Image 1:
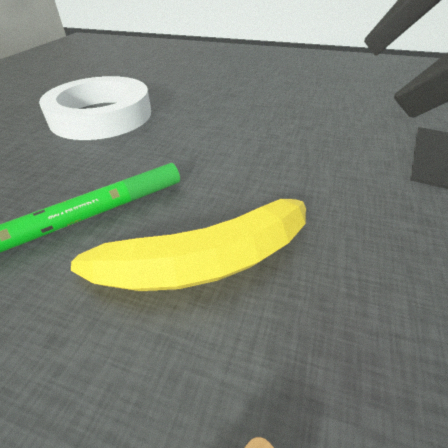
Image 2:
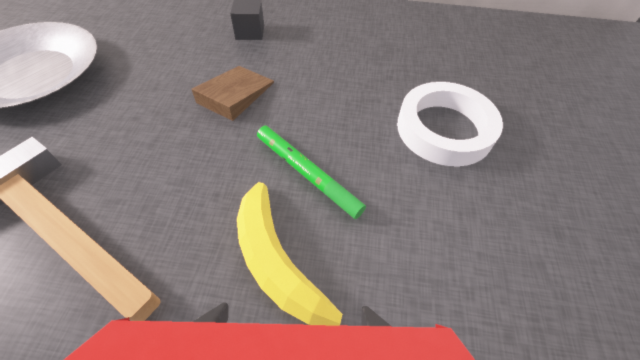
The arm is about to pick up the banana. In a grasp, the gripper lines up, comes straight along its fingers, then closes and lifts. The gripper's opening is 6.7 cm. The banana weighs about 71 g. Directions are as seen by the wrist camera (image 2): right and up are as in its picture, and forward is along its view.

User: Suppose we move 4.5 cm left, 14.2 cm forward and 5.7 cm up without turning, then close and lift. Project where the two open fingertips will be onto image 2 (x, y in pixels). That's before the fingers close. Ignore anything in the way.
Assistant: (221, 190) and (294, 191)

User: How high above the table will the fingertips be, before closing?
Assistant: 1.8 cm

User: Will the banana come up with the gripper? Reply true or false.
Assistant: false
